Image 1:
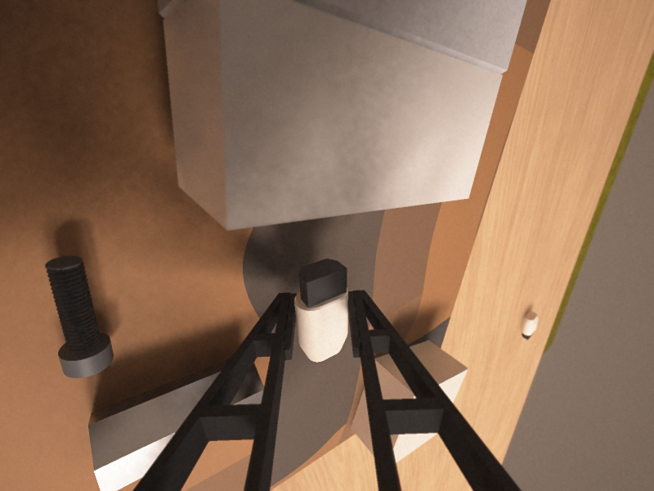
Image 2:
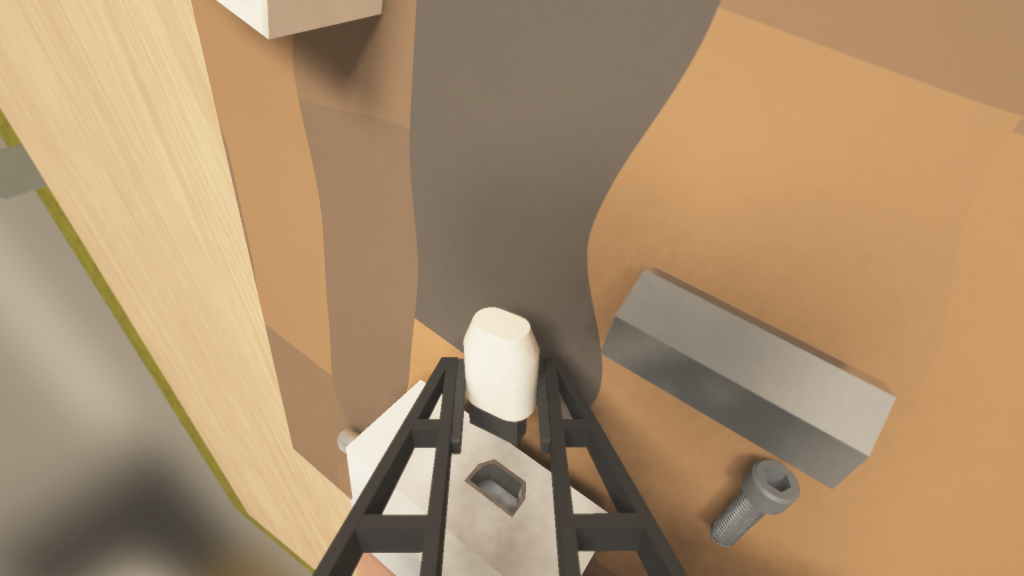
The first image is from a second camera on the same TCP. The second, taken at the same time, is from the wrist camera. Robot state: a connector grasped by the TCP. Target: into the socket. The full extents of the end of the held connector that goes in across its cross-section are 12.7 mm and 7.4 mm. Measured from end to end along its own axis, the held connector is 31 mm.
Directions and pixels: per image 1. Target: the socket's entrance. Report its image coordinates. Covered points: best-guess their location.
(318, 191)

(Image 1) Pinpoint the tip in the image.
(320, 268)

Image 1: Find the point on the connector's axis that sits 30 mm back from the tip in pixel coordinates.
(323, 346)

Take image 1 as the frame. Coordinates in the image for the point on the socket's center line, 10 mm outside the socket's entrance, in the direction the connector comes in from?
(315, 230)

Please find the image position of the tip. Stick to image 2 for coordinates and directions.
(500, 423)

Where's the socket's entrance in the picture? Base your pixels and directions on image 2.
(499, 484)

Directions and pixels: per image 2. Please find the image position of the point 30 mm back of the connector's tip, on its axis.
(501, 328)

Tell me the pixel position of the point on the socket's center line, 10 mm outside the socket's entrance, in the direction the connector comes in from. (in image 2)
(504, 464)

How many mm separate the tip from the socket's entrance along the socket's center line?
22.1 mm

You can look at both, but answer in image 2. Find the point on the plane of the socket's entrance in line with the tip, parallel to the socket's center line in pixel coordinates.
(490, 470)

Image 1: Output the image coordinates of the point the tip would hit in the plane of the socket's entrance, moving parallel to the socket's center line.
(327, 188)

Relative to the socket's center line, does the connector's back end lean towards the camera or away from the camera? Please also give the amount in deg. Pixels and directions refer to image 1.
Away, 6°

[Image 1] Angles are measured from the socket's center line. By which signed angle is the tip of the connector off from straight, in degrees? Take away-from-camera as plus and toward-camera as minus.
-6°

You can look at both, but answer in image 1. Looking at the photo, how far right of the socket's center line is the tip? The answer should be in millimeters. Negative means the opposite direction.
+2.2

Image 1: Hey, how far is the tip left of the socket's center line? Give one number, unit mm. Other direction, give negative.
-2.2

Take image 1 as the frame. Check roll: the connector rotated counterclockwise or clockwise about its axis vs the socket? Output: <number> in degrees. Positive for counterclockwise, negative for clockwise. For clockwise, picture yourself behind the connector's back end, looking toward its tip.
+5

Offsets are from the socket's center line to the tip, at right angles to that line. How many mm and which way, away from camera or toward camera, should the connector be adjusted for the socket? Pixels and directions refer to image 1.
3.8 mm toward the camera.

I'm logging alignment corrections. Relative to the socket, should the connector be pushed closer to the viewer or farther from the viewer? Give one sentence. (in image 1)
It should be pushed closer to the viewer.

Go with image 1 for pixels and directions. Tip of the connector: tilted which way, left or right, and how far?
7° to the left

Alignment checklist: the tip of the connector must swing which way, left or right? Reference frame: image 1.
right

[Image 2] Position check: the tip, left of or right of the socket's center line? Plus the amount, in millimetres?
Left, 3.1 mm

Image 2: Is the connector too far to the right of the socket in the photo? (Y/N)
N

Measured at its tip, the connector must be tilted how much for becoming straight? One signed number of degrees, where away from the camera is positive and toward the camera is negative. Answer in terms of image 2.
+4°

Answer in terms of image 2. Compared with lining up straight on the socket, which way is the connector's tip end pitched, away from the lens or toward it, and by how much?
Toward the lens, 4°
